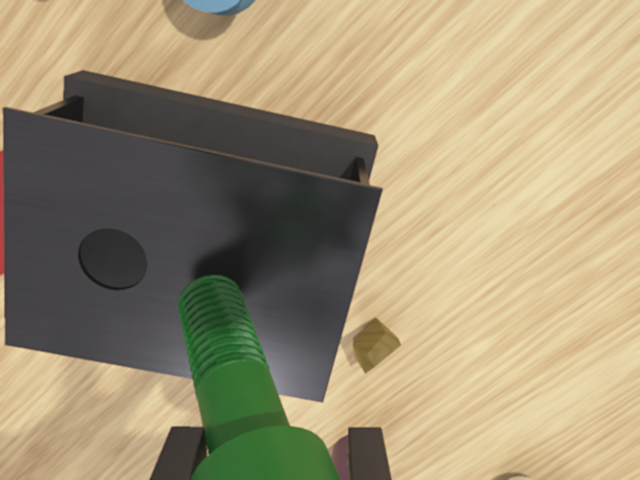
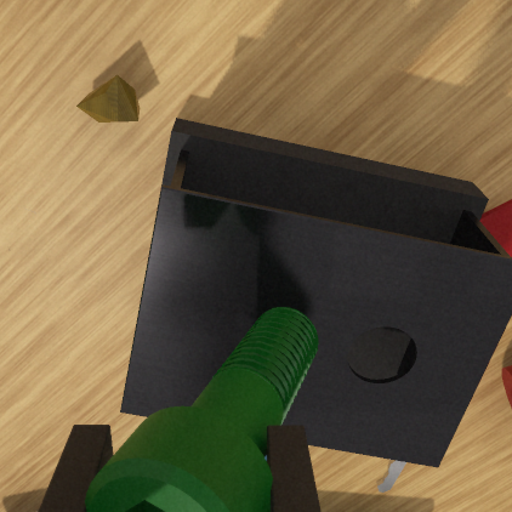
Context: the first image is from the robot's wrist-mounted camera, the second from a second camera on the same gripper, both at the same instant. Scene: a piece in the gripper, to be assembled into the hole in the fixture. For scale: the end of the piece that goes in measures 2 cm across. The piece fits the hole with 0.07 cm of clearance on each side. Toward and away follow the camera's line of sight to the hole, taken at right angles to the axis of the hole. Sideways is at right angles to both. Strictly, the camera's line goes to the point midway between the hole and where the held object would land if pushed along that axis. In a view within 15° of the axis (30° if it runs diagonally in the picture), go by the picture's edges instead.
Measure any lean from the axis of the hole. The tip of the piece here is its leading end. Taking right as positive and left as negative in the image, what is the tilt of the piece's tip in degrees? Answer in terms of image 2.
17°

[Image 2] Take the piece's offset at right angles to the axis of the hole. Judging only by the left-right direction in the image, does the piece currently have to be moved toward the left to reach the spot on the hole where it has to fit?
No

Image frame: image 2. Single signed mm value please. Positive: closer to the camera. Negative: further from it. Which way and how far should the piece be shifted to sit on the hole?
-18.2

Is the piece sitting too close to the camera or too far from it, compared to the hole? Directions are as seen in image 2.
Too close

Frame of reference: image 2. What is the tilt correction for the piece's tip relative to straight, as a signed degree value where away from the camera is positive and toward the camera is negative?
-13°

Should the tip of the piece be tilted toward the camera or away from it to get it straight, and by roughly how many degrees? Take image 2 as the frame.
Toward the camera, 13°

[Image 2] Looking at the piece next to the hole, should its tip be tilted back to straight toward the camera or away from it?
Its tip should be tilted back toward the camera.
